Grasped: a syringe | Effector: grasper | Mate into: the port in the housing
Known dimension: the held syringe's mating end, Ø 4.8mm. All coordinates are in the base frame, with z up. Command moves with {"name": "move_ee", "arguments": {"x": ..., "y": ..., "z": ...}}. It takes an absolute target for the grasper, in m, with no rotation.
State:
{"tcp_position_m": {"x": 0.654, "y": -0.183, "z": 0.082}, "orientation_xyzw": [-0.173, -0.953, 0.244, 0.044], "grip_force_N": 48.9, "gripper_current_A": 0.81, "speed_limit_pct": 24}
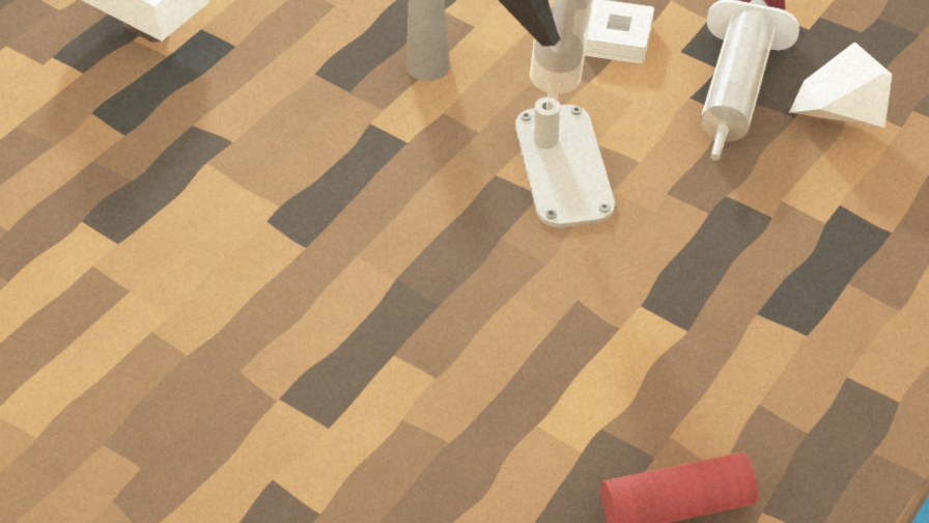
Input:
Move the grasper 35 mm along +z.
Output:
{"name": "move_ee", "arguments": {"x": 0.654, "y": -0.183, "z": 0.117}}

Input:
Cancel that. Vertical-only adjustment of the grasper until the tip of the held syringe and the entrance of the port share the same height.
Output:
{"name": "move_ee", "arguments": {"x": 0.654, "y": -0.183, "z": 0.077}}
